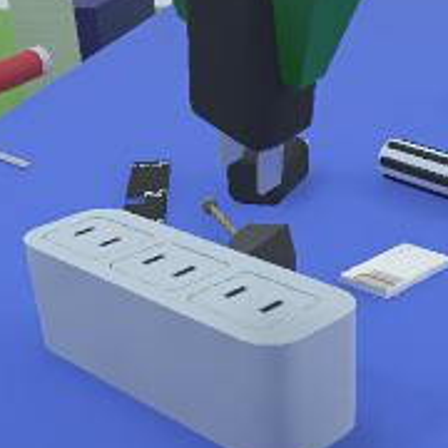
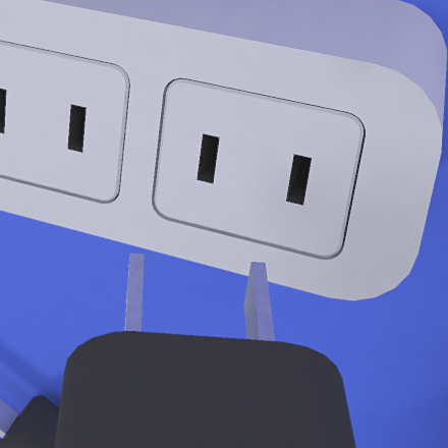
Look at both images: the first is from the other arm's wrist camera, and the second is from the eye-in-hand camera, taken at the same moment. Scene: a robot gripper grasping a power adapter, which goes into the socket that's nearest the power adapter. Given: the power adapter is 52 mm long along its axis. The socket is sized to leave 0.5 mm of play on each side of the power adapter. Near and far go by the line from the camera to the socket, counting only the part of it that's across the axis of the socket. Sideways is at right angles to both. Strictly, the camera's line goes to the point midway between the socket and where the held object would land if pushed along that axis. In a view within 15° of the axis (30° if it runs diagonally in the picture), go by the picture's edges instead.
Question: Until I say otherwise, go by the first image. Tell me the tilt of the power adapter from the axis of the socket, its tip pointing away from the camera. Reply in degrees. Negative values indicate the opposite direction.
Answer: +20

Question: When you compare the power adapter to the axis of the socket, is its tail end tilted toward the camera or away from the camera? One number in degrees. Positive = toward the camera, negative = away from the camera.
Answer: +20

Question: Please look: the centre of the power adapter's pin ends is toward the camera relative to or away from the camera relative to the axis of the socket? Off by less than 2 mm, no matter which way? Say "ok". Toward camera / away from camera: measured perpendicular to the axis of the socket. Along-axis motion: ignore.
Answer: ok

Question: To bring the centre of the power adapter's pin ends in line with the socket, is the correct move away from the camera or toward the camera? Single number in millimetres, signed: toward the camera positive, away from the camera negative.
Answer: +0.7

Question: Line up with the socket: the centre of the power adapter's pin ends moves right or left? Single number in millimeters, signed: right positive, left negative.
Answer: -0.8

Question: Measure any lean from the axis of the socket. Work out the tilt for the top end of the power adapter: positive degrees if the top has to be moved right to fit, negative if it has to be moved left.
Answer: -4°

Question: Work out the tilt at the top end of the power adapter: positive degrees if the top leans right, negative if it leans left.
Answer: +4°
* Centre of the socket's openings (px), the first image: (253, 299)
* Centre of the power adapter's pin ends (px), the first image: (249, 175)
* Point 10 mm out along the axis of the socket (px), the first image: (251, 261)
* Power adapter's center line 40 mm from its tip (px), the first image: (253, 8)
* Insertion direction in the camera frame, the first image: [0.04, 0.83, 0.55]
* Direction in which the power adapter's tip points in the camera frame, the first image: [-0.04, 0.59, 0.81]
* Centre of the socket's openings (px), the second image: (252, 169)
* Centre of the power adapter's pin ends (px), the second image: (194, 277)
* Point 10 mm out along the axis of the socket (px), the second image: (236, 200)
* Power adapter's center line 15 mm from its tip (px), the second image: (198, 392)
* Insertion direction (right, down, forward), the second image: [0.34, -0.30, 0.89]
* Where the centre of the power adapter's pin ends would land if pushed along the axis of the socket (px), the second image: (254, 162)
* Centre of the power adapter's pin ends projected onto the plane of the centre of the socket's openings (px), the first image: (256, 297)

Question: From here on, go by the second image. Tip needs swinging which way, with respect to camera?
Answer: Away from the camera.

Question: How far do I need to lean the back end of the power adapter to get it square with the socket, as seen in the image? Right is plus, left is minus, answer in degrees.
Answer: -20°

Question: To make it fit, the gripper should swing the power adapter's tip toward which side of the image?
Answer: Right

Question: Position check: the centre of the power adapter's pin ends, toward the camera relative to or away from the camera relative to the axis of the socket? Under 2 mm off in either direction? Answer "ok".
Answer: ok

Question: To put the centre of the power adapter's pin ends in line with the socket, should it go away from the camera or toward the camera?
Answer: Away
